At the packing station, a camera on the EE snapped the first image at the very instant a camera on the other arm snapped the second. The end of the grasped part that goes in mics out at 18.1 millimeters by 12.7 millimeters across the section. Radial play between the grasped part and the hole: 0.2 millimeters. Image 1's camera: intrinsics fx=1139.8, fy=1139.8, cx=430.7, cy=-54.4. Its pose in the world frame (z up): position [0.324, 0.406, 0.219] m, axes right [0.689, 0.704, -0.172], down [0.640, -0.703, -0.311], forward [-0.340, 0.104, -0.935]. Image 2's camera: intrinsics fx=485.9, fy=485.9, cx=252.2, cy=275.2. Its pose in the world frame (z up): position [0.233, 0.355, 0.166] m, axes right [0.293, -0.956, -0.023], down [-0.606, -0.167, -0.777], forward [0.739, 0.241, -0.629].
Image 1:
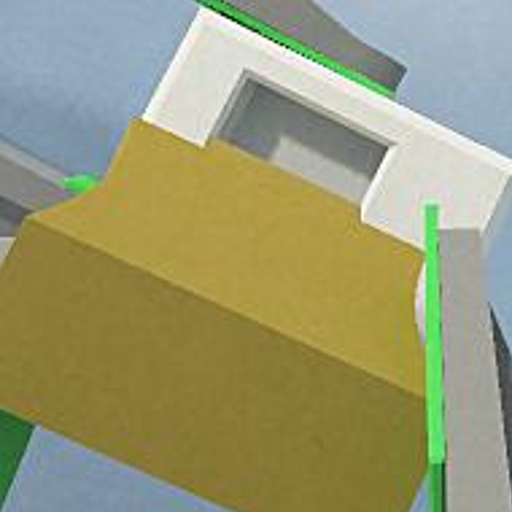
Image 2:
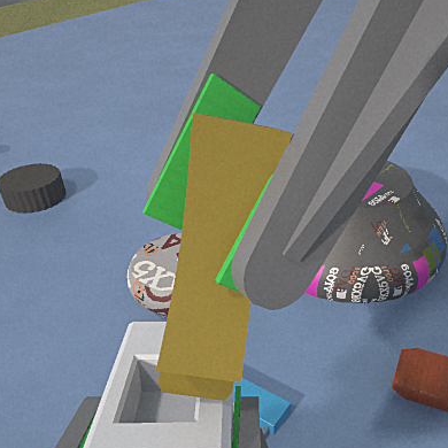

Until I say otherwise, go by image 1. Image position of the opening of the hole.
(291, 163)
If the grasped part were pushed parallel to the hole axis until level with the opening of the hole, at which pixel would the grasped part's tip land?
(266, 215)
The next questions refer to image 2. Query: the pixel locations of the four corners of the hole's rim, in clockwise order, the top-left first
(137, 356), (200, 355), (193, 418), (117, 420)
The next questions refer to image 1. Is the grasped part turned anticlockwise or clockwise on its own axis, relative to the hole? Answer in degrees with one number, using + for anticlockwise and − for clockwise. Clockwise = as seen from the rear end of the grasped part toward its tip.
+1
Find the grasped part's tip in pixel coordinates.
(263, 216)
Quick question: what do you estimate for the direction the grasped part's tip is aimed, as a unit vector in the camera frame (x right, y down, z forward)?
[-0.06, -0.04, 1.00]
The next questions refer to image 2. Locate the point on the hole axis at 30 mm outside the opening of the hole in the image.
(148, 240)
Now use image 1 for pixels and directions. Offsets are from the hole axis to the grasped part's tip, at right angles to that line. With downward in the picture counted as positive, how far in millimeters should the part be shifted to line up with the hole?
-5.9 mm
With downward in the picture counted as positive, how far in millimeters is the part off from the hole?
+5.9 mm
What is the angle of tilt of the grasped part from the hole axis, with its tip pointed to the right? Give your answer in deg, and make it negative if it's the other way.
-3
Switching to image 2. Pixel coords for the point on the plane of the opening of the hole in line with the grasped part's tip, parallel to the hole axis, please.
(196, 384)
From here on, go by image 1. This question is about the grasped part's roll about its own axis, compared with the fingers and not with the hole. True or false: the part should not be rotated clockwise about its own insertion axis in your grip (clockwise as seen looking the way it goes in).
True
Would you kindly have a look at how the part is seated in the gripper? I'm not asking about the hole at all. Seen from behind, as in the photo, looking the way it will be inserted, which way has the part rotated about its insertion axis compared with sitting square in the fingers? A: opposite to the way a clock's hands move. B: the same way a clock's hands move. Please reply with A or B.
B
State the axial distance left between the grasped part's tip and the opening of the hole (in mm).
2.3
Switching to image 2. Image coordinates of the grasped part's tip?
(196, 374)
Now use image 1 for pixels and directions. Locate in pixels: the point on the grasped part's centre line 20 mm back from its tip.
(244, 275)
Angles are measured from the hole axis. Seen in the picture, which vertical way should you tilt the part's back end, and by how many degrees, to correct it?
Up, 13°
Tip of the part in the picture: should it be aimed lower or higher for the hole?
lower
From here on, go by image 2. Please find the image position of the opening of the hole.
(162, 385)
